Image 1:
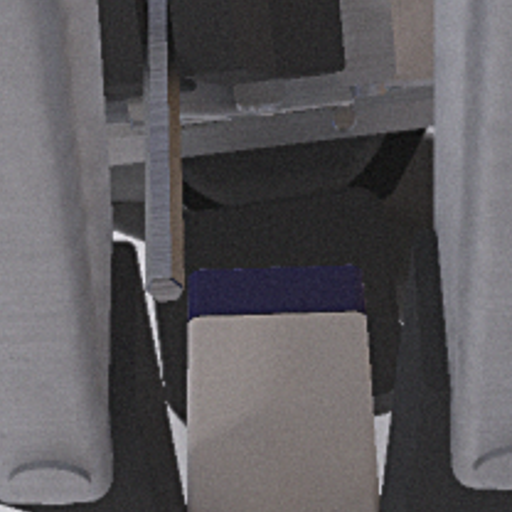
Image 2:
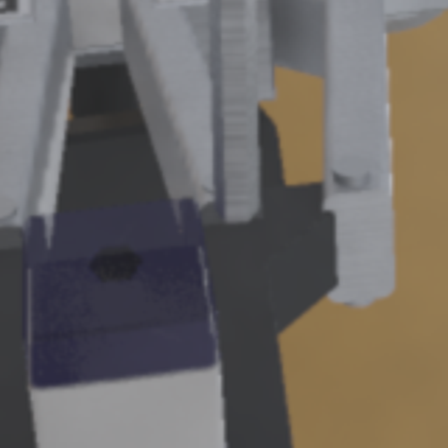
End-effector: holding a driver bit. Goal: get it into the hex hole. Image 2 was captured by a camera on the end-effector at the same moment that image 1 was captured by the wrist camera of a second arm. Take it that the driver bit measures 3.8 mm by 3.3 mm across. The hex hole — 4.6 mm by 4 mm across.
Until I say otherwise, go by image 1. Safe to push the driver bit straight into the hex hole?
Not yet. Twist the driver bit 6 degrees counterclockwise, as seen from its rear end. Move the driver bit 11 mm right. Then slide it straight in.
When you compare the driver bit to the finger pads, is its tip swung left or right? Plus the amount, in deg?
right, 1 degree
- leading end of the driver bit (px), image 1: [165, 291]
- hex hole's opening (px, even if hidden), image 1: [277, 319]
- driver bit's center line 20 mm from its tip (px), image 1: [162, 141]
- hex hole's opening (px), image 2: [114, 262]
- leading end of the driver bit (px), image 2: [236, 210]
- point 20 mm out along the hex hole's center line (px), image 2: [95, 66]
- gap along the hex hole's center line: 4 mm
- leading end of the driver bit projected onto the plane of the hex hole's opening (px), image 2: [238, 244]
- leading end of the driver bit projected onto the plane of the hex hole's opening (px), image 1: [164, 320]
